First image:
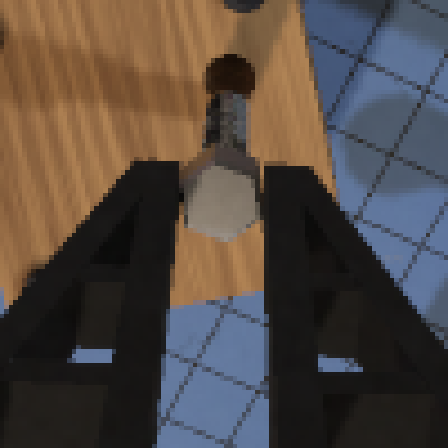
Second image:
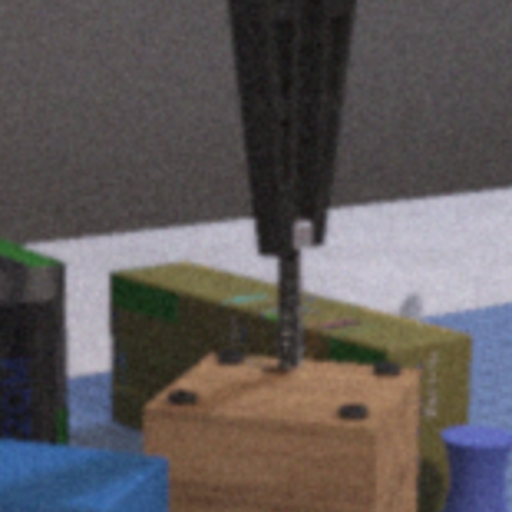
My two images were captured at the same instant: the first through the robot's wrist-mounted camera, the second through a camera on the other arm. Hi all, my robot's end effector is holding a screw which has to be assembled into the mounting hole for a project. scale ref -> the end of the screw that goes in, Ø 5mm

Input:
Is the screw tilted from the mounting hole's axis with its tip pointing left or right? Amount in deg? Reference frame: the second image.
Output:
1° right
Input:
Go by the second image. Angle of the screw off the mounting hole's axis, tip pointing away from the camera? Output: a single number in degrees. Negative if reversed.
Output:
0
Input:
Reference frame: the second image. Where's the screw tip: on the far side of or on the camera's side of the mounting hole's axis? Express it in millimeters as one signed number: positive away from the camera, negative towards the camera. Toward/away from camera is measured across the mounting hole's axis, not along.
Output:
-1.7
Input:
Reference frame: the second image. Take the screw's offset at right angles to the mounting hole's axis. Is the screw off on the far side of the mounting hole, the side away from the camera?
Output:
No
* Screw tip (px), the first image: (227, 110)
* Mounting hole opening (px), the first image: (229, 79)
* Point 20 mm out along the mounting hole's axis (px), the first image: (228, 139)
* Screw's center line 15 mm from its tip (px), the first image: (224, 155)
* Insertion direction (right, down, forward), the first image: [0.03, -0.28, 0.96]
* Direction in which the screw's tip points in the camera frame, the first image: [0.04, -0.27, 0.96]
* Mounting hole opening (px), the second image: (275, 370)
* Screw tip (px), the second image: (290, 366)
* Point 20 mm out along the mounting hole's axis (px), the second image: (276, 268)
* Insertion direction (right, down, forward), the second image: [-0.01, 0.97, 0.26]
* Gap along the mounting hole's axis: 1.4 mm
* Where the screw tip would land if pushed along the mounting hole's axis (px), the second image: (289, 373)
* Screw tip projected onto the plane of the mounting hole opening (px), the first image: (227, 106)
